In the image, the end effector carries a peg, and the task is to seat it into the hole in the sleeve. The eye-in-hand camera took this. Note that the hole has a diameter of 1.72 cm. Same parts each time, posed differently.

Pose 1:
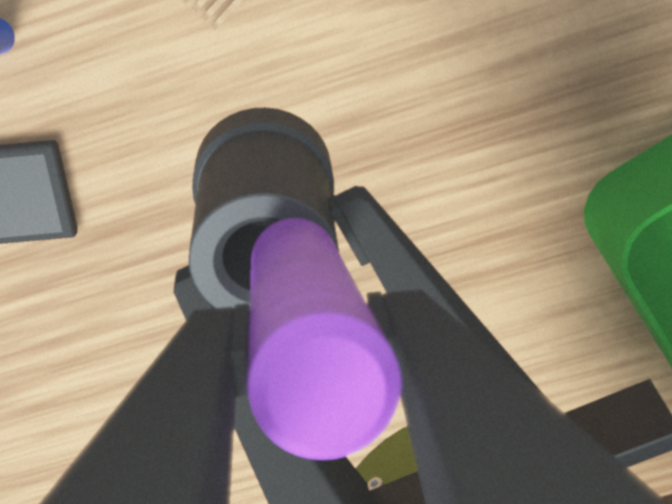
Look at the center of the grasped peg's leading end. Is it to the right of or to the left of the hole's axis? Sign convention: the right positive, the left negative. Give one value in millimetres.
6.0
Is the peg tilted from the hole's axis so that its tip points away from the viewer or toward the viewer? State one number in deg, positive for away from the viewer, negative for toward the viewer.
20
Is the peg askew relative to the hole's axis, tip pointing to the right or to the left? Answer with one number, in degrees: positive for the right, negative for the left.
-1
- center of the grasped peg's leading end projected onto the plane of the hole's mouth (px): (293, 252)

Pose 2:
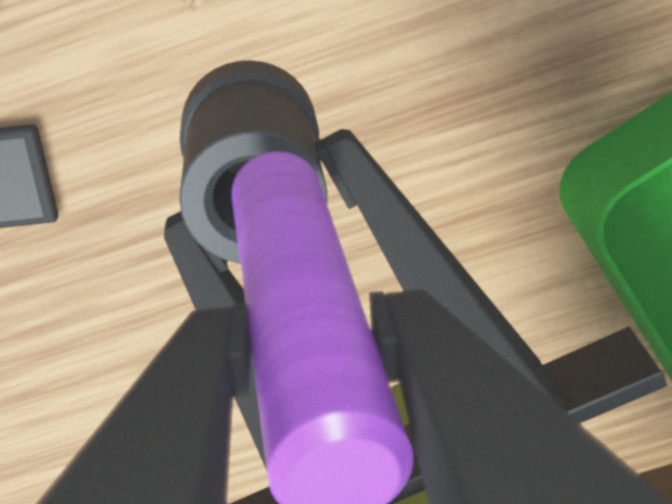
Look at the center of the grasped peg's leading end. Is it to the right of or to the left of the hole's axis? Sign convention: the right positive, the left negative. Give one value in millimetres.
4.4
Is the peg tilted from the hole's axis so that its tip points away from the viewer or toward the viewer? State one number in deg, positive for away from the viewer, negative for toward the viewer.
0
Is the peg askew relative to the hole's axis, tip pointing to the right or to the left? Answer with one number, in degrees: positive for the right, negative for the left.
-3
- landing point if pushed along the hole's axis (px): (272, 168)

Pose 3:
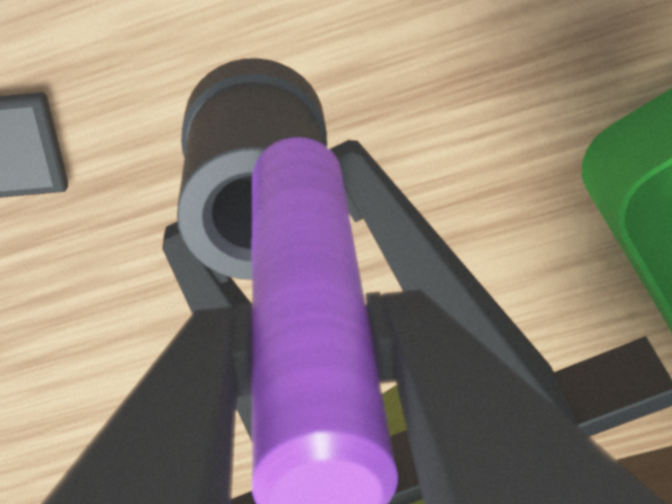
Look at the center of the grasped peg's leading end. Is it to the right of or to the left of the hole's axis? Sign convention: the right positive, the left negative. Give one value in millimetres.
8.5
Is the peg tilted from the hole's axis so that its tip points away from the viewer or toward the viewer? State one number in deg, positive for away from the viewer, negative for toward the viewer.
0
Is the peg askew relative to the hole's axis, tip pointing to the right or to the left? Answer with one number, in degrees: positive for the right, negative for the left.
0
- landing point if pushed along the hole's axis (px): (296, 172)

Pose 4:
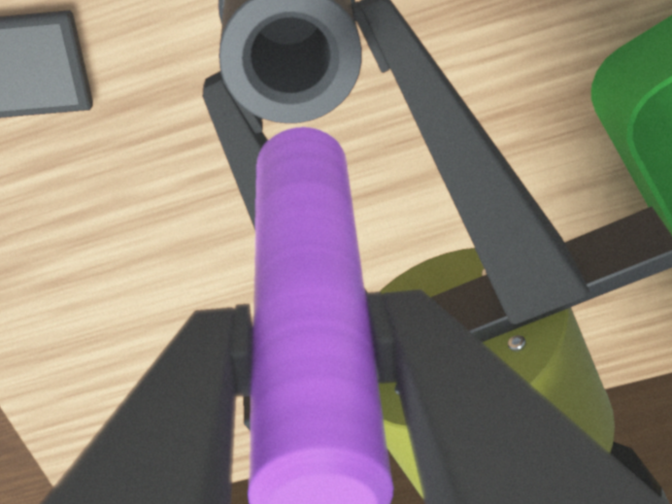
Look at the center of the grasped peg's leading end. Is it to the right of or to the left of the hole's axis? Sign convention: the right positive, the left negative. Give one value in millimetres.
0.5
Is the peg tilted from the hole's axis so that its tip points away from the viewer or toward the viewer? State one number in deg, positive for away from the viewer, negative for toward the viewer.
-2
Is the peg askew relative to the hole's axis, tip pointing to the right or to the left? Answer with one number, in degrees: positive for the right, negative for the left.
1
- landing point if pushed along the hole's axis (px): (296, 94)

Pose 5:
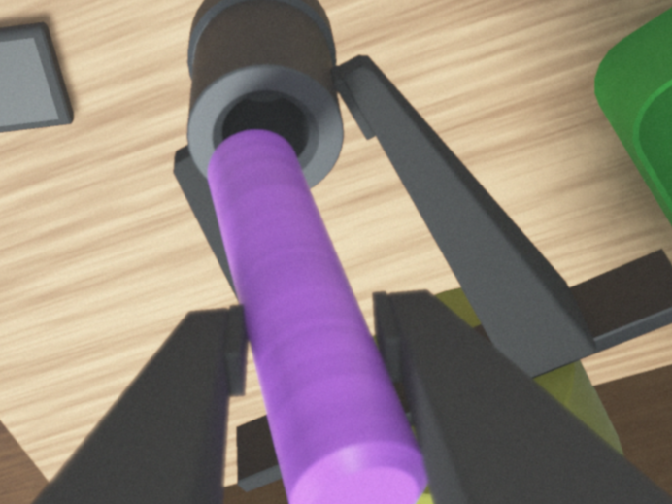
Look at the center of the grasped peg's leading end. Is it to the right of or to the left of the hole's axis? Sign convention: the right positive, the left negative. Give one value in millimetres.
-3.0
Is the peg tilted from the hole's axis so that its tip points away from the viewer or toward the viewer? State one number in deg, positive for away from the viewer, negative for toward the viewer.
1
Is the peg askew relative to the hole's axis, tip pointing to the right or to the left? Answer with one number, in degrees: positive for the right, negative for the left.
-9
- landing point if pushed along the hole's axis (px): (250, 144)

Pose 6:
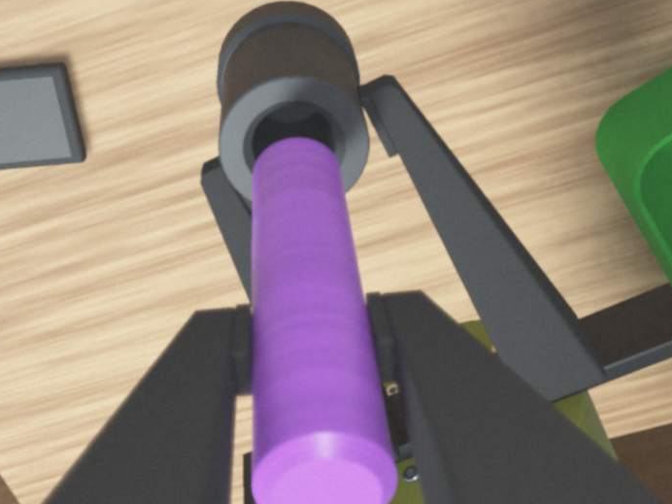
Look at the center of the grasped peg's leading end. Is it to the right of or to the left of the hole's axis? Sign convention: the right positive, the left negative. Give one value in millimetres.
0.0
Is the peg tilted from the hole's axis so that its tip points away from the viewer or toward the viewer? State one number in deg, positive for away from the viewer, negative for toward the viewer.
0
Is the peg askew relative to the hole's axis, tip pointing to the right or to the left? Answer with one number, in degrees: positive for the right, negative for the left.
0
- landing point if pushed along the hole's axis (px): (294, 148)

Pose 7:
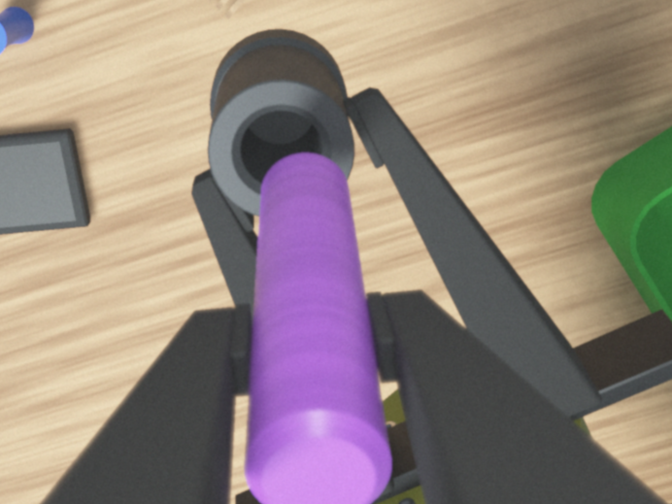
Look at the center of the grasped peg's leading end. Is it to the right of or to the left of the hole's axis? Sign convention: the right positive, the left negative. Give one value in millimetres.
4.1
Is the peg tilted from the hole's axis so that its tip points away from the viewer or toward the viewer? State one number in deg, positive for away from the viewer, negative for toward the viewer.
-3
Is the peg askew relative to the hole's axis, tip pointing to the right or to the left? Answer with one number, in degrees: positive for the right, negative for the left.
1
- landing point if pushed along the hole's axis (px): (302, 163)

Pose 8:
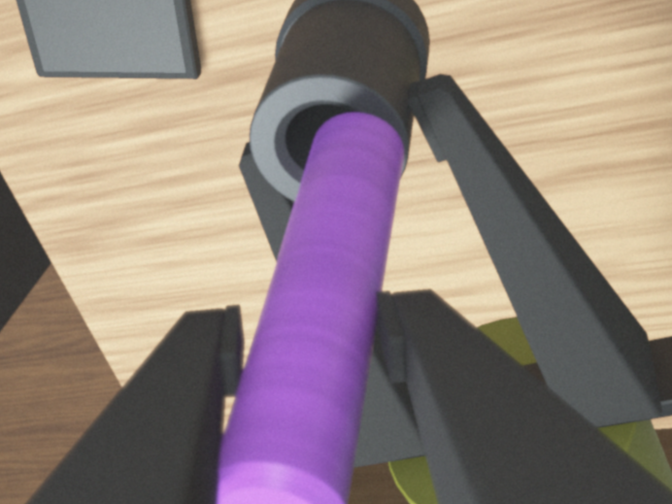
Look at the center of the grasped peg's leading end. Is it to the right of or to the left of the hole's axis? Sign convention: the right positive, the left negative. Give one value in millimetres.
5.7
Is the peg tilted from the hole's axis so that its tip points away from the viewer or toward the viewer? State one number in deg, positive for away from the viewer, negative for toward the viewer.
-1
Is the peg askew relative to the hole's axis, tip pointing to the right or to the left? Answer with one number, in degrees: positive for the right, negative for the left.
1
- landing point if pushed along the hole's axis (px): (360, 142)
